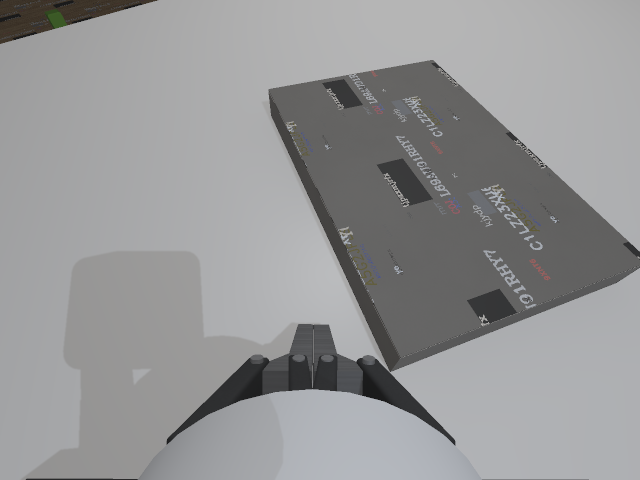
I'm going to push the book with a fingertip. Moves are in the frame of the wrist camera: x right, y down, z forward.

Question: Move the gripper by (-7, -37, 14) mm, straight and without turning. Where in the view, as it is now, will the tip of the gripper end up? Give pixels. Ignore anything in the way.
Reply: (299, 257)

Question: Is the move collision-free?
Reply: Yes.
